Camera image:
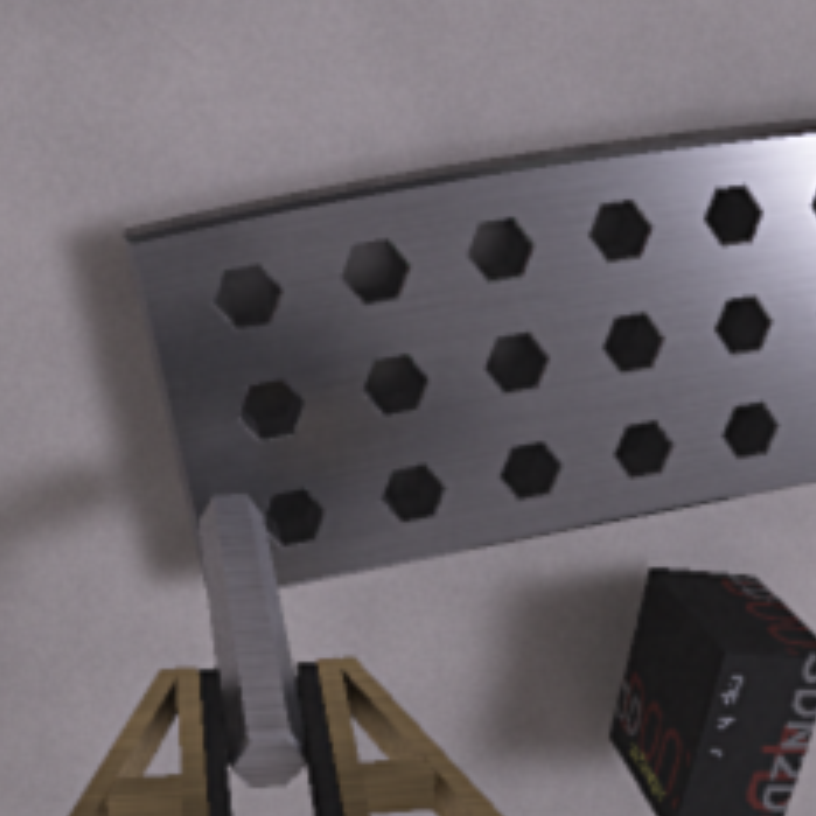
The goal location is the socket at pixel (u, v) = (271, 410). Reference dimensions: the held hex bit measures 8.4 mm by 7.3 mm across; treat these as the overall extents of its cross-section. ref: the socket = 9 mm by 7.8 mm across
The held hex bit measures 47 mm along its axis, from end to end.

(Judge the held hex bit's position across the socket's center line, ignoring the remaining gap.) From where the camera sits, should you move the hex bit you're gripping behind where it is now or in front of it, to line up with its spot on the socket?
In front
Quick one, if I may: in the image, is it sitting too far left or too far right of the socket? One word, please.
left
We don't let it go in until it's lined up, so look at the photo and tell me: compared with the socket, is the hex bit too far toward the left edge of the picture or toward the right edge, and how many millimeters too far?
Toward the left edge, 8.3 mm
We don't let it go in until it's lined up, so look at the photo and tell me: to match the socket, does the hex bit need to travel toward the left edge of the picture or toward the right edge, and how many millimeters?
Toward the right edge, 8.3 mm
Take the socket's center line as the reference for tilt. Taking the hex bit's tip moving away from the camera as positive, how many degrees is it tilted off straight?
-12°
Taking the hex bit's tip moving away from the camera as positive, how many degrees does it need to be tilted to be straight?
12°
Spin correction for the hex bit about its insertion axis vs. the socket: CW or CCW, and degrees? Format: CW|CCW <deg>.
CCW 9
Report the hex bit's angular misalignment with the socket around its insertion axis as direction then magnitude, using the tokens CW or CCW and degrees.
CW 9
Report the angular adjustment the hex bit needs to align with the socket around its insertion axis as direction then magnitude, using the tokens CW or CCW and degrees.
CCW 9
